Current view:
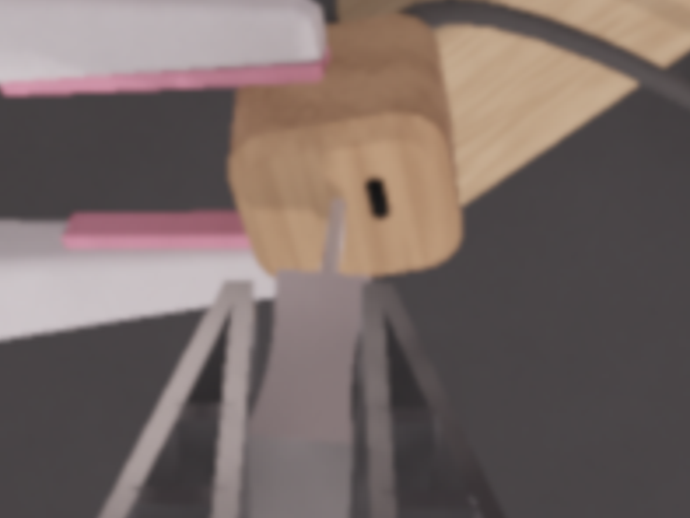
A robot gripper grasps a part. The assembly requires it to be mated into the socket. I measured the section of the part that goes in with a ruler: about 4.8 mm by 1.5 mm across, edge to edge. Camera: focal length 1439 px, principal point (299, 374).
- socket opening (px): (377, 198)
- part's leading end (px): (338, 216)
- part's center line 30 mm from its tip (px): (306, 429)
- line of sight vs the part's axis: 37°
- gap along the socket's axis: 1.0 mm
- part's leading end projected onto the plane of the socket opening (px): (338, 210)
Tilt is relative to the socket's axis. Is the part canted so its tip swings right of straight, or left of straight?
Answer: Right
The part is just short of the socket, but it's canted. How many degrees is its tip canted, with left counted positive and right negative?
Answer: -5°
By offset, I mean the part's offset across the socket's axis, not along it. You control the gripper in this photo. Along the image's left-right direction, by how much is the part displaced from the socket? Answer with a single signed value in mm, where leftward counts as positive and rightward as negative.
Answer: +3.9 mm
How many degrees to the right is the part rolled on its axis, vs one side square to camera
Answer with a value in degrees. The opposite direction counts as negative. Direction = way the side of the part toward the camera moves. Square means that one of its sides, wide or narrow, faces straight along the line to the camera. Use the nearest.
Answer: -5
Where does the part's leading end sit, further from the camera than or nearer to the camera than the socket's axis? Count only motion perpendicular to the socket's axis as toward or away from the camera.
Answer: further
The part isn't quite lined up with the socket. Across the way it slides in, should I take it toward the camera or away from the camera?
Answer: toward
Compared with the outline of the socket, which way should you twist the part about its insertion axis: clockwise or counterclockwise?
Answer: Twist it counterclockwise.
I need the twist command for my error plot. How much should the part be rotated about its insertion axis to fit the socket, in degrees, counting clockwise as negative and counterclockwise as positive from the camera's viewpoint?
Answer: 13°
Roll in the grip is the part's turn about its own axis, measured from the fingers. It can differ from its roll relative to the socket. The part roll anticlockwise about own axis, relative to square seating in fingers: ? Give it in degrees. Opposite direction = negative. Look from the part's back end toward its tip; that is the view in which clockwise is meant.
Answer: 0
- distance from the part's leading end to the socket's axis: 4.2 mm
